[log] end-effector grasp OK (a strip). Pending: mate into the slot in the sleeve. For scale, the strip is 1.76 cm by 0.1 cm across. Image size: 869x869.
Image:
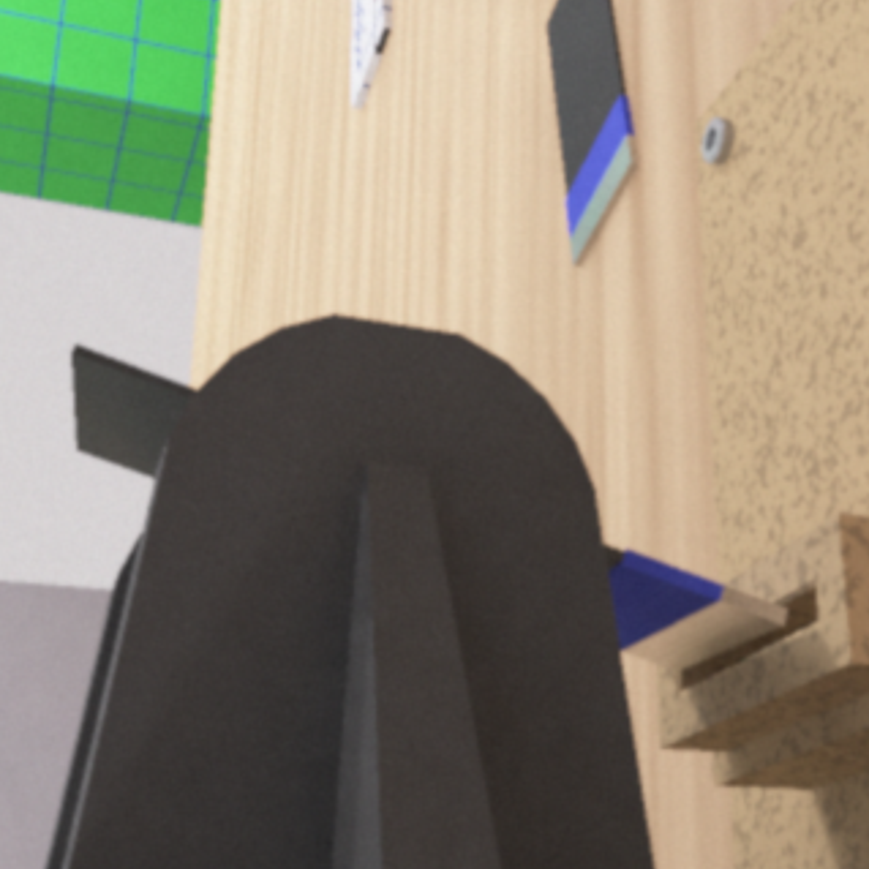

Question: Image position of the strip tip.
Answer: (727, 642)

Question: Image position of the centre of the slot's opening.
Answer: (739, 642)

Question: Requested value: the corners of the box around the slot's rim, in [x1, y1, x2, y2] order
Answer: [675, 584, 816, 691]

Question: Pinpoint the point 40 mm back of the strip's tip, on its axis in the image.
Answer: (85, 405)

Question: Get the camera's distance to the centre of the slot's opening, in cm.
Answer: 9.5 cm

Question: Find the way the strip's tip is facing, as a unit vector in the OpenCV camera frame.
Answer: [0.91, 0.36, 0.22]

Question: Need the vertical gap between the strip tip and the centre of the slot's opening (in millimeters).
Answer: 1 mm

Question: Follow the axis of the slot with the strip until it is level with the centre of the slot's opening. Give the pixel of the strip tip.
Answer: (742, 644)

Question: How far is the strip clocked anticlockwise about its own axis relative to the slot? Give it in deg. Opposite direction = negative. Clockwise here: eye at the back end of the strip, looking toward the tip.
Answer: -6

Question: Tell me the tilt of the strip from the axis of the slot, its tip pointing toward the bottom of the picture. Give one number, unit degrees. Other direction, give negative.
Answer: +15

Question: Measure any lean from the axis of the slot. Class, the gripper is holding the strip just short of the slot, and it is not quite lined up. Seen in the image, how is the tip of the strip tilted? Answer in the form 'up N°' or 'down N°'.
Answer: down 15°

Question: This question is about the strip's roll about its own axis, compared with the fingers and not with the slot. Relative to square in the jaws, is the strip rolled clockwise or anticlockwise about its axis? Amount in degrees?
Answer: Clockwise, 6°

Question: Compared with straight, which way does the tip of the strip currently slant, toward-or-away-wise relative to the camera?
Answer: Toward the camera

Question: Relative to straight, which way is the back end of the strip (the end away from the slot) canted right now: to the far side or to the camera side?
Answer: Far side
